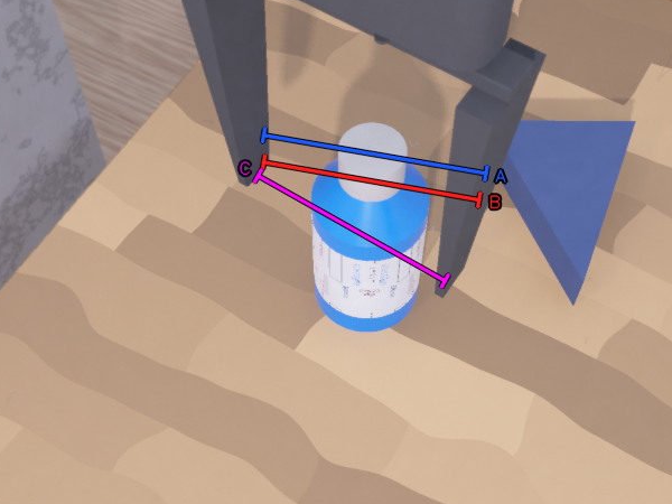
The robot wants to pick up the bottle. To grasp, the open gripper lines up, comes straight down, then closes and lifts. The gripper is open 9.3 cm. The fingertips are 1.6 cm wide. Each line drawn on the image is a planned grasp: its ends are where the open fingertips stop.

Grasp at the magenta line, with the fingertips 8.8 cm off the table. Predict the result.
It slips out as the fingers close.
